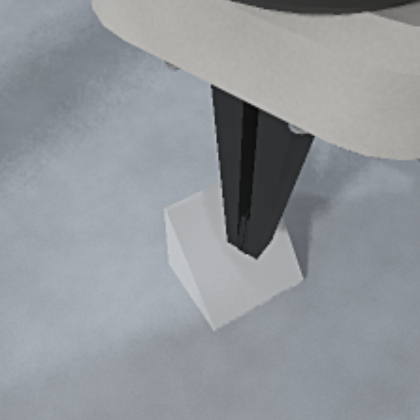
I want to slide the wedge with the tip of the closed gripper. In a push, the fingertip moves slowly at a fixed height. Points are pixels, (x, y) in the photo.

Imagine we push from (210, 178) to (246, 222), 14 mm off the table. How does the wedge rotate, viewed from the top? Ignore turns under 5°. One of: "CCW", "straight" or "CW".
CW
